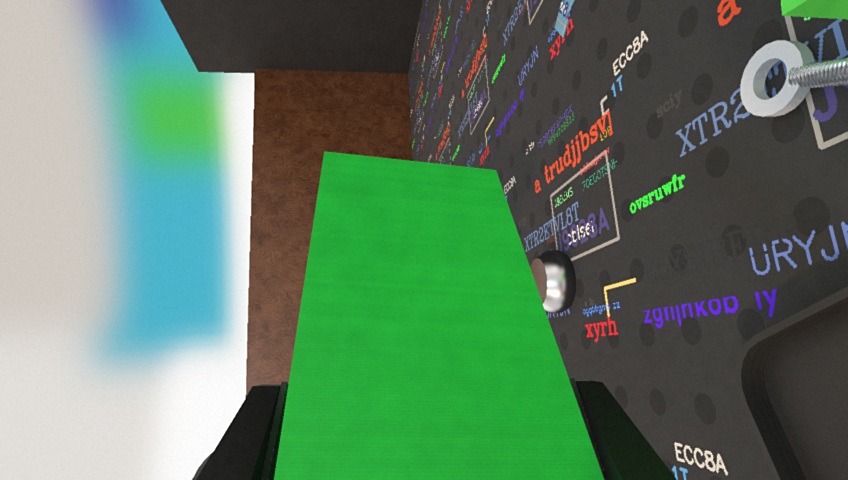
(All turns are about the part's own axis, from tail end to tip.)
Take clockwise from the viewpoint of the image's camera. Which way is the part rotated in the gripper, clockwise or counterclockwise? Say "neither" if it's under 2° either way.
clockwise
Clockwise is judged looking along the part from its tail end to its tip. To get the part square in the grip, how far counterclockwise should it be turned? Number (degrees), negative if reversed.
8
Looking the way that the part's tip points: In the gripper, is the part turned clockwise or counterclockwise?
clockwise
